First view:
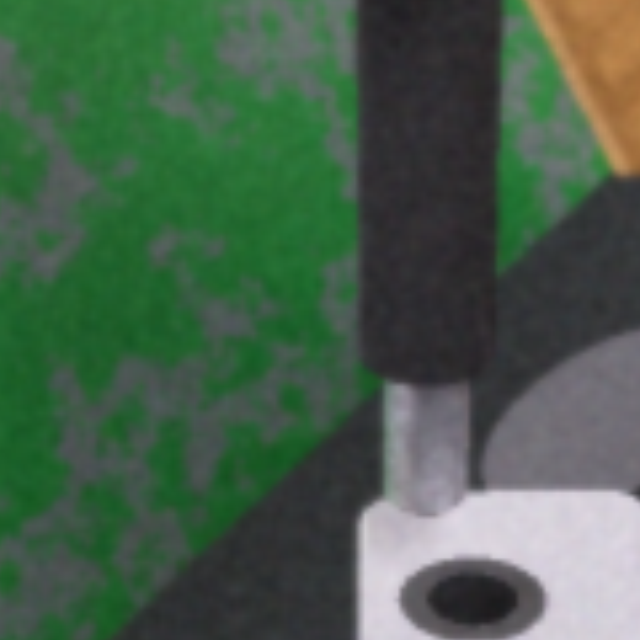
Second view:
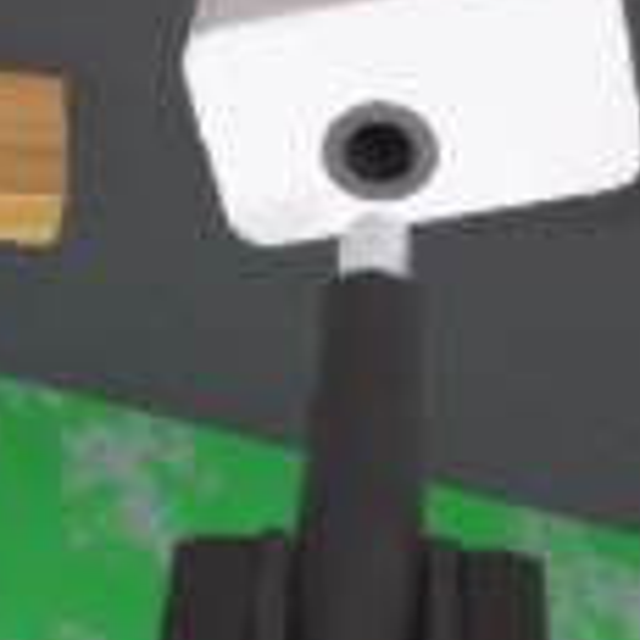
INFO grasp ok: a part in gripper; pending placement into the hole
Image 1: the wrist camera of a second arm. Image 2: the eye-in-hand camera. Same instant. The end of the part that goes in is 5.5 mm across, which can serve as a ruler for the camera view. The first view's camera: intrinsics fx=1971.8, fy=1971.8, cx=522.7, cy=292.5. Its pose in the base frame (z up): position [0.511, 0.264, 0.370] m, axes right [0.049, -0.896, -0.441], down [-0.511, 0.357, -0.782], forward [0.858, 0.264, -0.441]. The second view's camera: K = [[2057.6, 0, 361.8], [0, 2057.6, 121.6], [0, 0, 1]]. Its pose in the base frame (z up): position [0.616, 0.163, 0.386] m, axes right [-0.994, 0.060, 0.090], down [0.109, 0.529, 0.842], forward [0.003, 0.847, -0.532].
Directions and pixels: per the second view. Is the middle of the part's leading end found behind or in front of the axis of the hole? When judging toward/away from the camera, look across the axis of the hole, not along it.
behind
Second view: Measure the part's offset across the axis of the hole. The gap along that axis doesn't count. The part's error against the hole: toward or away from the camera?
Away
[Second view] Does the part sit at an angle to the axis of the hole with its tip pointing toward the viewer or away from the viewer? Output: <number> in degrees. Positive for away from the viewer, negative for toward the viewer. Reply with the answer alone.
0
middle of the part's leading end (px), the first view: (425, 501)
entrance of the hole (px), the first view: (472, 599)
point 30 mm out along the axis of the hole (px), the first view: (481, 189)
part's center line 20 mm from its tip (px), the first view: (427, 224)
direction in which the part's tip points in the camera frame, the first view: [-0.03, 0.90, 0.44]
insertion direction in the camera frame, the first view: [-0.03, 0.90, 0.44]
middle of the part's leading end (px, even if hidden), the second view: (375, 234)
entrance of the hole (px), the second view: (380, 152)
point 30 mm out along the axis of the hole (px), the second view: (368, 373)
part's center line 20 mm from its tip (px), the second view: (367, 387)
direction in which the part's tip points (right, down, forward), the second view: [0.03, -0.51, 0.86]
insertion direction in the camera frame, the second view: [0.03, -0.51, 0.86]
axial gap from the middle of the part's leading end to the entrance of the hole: 7.3 mm
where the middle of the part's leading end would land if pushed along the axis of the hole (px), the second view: (378, 186)
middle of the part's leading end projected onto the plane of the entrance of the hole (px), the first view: (424, 592)
